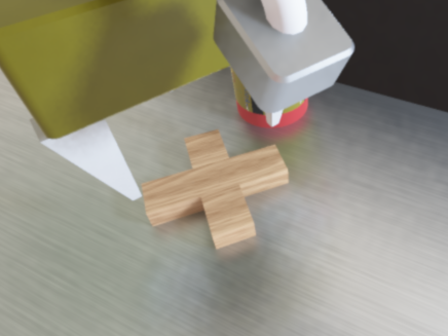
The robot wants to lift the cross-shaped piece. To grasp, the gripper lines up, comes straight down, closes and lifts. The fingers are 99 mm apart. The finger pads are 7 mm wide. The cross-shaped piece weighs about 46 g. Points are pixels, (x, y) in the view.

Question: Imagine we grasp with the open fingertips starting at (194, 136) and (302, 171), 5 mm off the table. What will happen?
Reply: It slips out as the fingers close.
